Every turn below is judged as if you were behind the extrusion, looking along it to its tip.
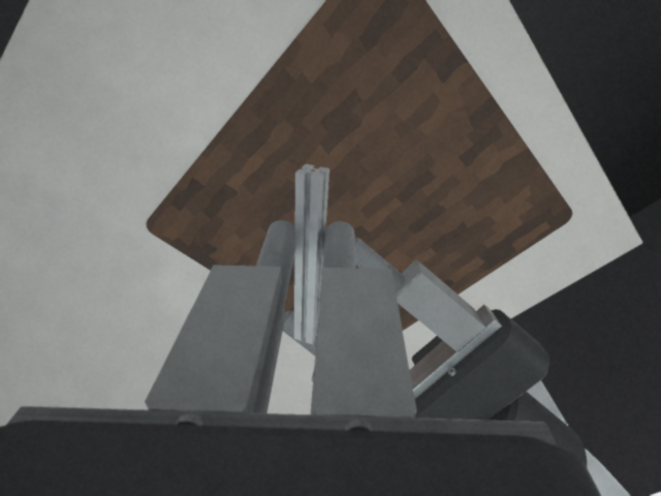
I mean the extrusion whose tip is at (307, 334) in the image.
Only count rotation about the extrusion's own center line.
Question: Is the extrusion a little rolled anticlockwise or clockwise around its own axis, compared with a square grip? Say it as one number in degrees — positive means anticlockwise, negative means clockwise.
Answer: -18
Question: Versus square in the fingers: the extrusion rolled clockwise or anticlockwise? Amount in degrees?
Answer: clockwise, 18°
